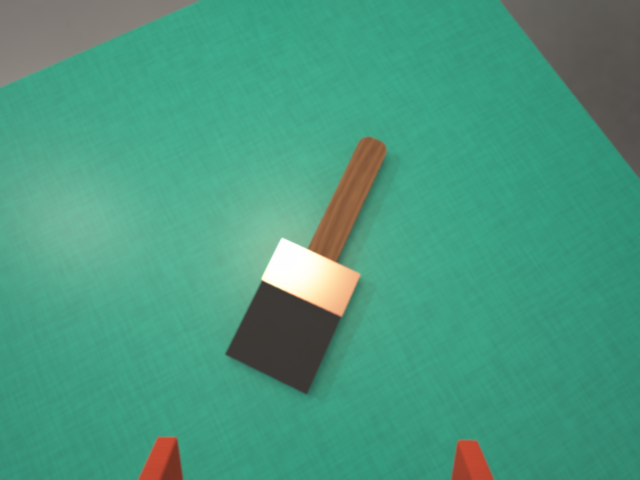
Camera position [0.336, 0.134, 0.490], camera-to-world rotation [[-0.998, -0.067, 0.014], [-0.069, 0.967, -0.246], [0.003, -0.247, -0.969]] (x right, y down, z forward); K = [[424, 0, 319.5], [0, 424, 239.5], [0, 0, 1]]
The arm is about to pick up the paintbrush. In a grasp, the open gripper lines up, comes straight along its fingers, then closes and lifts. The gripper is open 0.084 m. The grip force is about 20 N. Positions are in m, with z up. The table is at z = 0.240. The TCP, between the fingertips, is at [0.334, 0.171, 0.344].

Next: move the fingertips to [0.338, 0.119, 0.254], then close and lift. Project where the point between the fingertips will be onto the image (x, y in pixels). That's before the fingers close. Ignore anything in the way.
[318, 319]

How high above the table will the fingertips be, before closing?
0.014 m

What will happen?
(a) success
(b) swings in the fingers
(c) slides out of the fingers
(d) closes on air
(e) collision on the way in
e

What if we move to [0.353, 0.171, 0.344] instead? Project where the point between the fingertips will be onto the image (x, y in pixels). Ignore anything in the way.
[256, 464]

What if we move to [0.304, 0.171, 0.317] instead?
[398, 456]
